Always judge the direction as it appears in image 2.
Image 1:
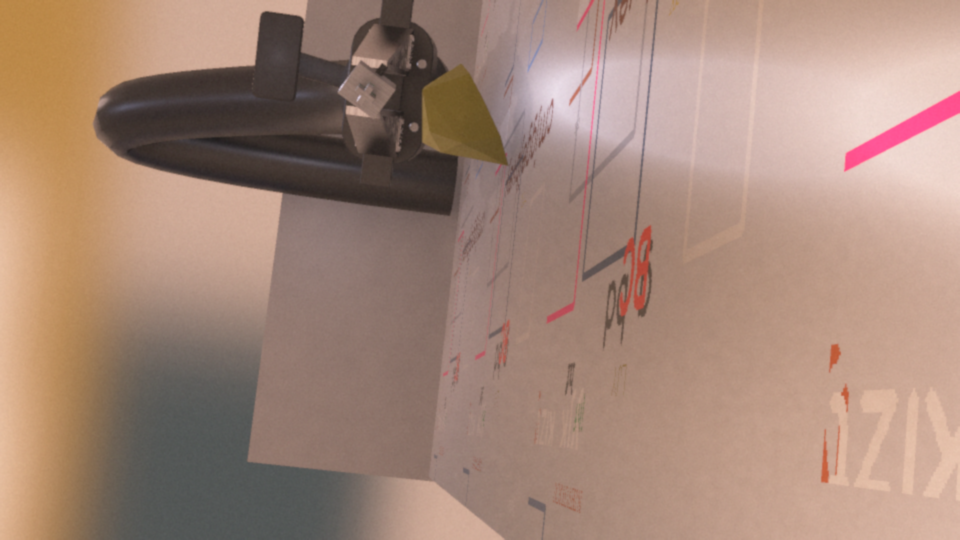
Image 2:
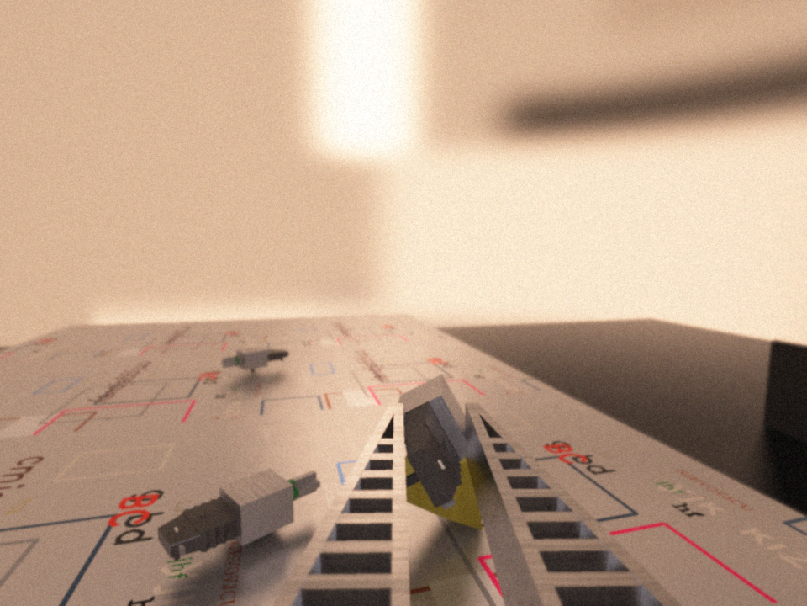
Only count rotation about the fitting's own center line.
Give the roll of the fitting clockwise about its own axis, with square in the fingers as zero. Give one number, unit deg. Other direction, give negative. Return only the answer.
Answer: -29
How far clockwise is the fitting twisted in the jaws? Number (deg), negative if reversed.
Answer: -29
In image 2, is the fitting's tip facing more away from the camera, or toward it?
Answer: away
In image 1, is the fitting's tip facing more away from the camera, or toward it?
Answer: toward
